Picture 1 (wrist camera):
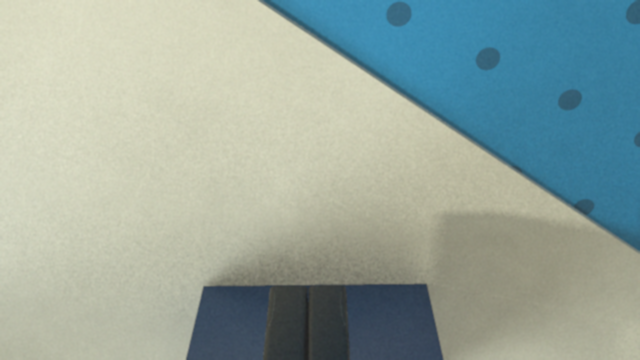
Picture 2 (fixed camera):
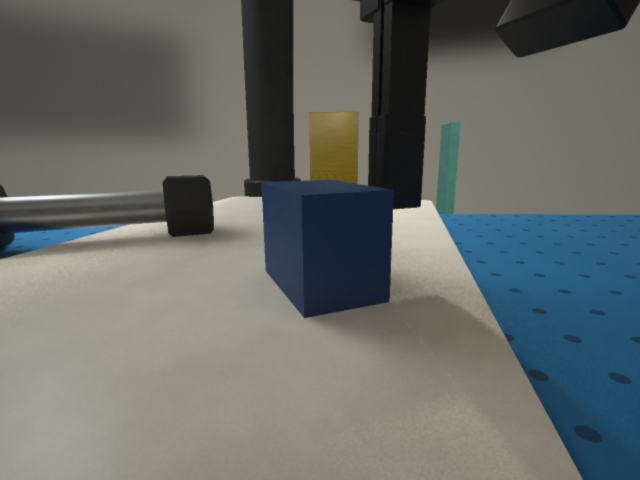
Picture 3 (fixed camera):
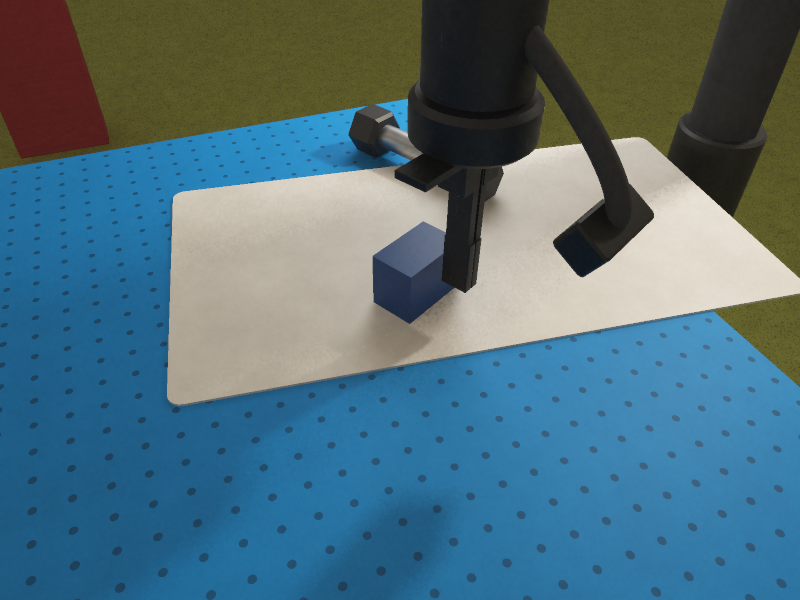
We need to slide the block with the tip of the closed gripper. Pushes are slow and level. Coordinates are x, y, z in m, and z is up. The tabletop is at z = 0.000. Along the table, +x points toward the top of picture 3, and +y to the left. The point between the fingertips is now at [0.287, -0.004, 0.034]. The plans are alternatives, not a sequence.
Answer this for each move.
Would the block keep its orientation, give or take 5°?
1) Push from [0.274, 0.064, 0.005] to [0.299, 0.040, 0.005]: Yes.
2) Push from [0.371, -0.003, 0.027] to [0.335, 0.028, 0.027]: No.
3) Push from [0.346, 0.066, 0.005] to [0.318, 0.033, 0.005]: Yes.
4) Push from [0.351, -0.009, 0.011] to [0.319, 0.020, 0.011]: Yes.
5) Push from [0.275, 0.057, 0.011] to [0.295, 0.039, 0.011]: Yes.
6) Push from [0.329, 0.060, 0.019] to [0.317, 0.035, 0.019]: Yes.
